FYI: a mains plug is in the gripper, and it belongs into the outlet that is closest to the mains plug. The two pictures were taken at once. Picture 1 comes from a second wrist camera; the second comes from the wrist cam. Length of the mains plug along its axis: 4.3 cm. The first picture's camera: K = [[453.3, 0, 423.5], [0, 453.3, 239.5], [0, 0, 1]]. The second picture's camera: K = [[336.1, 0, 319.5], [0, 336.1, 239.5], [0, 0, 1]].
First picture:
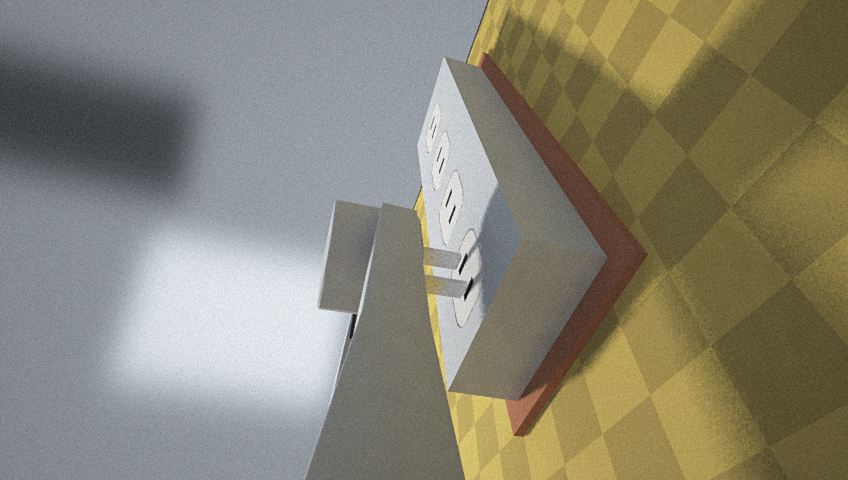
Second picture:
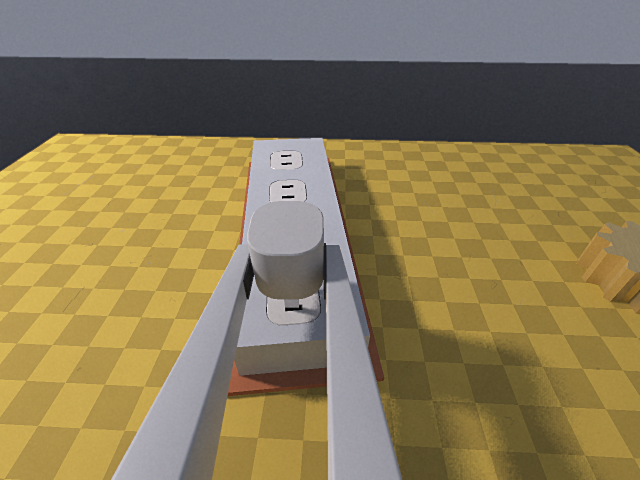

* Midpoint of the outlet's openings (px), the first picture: (465, 276)
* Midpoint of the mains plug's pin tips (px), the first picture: (461, 275)
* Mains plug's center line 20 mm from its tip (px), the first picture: (400, 265)
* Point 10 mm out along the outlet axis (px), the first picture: (435, 270)
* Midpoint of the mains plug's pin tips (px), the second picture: (293, 295)
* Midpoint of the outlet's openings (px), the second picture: (293, 296)
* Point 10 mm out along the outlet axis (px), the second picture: (291, 282)
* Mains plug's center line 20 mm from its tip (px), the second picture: (290, 265)
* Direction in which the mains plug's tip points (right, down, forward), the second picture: [0.00, 0.73, 0.69]
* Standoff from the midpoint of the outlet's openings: 1.3 mm
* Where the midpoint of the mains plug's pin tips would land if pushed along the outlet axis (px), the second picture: (293, 296)
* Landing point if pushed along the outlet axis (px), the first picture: (465, 276)

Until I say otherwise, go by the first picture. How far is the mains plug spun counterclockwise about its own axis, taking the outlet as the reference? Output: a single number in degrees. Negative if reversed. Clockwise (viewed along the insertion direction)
-6

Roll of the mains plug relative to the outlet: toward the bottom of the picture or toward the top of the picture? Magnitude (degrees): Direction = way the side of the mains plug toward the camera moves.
6° down

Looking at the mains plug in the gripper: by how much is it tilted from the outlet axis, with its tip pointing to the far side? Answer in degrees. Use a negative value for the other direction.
+2

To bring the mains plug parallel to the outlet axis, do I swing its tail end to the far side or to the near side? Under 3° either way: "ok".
ok

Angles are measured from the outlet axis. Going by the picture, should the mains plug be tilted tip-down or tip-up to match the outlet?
tip-down

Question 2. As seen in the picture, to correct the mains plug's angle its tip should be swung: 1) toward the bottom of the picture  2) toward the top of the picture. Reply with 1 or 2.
1
